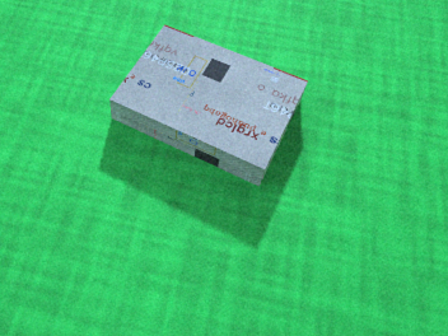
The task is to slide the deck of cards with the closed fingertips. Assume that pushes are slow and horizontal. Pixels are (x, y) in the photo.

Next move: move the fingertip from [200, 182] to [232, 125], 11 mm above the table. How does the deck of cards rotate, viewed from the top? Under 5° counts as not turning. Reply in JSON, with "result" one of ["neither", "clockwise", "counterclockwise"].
{"result": "counterclockwise"}
